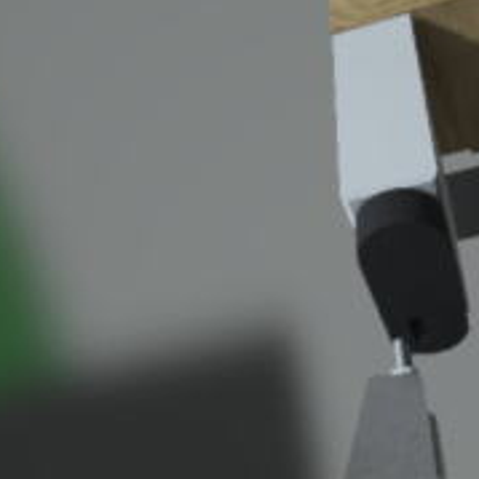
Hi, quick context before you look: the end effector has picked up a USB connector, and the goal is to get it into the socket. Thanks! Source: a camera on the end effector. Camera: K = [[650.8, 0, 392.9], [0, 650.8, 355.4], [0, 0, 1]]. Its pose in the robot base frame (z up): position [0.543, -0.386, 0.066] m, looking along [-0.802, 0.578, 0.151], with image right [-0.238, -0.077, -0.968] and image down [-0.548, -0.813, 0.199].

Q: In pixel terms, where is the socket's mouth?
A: [417, 330]

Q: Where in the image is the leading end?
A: [402, 347]

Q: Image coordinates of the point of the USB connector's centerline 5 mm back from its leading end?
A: [405, 368]

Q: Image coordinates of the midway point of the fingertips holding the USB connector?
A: [406, 399]

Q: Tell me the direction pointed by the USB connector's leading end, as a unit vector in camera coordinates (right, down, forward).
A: [-0.11, -0.89, 0.43]

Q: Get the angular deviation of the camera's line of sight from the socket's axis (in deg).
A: 52.7 deg

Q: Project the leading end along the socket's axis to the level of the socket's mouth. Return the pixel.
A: [400, 324]

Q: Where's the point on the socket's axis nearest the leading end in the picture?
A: [420, 352]

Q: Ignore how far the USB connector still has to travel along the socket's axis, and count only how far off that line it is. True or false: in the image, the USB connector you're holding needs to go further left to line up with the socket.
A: False

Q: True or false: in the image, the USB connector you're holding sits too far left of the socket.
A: True

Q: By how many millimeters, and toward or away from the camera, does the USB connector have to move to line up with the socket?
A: 3 mm away from the camera.

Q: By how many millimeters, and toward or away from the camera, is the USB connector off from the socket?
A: 3 mm toward the camera.

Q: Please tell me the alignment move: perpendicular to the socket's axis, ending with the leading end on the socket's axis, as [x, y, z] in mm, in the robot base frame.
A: [-3.3, 0.0, -3.2]

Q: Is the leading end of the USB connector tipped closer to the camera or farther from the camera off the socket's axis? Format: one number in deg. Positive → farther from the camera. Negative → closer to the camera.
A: -9.6

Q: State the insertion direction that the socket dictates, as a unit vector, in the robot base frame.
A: [0.00, 1.00, 0.00]

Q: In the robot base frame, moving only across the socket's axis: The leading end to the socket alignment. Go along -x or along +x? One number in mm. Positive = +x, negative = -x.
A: -3
